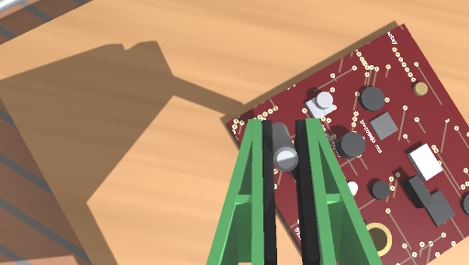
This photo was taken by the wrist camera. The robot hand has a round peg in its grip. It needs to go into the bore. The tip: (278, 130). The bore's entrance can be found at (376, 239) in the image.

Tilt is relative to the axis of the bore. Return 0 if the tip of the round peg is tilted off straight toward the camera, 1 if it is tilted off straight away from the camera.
1
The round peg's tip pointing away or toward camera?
away
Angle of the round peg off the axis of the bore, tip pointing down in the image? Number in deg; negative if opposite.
-12
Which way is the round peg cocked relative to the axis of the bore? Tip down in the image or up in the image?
up
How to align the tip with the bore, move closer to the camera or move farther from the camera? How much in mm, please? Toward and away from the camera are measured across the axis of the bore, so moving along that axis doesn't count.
farther, 18 mm
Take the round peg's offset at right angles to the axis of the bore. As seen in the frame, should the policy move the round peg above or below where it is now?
Below
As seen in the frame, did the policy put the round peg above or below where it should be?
Above
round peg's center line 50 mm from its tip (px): (284, 155)
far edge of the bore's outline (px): (386, 235)
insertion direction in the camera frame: [-0.16, 0.21, 0.96]
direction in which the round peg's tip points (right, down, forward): [0.01, -0.06, 1.00]
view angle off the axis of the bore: 20°
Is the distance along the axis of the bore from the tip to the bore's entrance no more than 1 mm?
yes
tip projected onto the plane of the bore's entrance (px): (278, 131)
